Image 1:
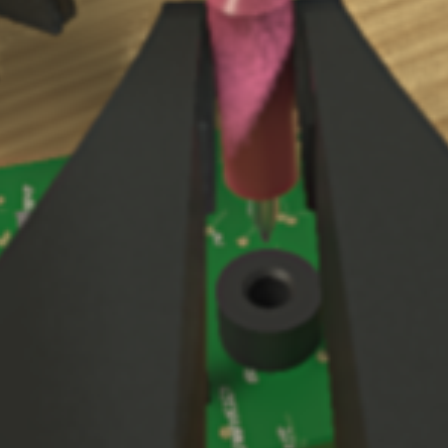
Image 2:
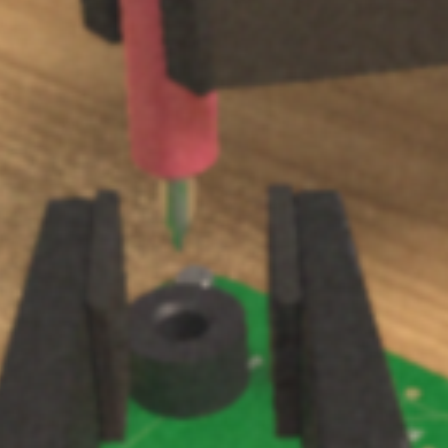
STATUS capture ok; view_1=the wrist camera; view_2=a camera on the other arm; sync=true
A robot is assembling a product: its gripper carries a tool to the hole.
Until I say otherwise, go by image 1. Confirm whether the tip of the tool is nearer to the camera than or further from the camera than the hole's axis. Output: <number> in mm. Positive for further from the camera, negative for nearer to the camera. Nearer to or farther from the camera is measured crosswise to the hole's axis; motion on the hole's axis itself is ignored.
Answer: -0.5
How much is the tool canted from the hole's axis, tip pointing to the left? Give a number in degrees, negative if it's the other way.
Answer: -1
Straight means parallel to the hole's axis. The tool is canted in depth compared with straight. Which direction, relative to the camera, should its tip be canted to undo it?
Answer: Toward the camera
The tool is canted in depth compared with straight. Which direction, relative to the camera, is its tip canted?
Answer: Away from the camera
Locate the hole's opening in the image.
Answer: [268, 288]
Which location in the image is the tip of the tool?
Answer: [266, 242]
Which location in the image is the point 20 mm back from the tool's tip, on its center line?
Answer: [260, 152]
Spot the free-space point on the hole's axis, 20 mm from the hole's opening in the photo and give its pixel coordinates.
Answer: [265, 201]
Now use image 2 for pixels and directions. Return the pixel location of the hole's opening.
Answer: [182, 320]
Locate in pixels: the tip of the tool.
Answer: [178, 252]
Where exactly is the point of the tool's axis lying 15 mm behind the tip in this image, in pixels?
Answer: [174, 156]
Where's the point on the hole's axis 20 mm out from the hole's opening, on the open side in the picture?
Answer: [169, 201]
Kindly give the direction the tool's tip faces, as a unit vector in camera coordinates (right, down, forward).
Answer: [0.02, 0.82, 0.58]
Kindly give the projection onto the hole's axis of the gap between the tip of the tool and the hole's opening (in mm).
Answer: 11.5 mm
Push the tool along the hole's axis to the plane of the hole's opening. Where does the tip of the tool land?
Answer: [185, 319]
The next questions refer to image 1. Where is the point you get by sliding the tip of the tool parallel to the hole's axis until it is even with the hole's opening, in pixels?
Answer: [268, 290]
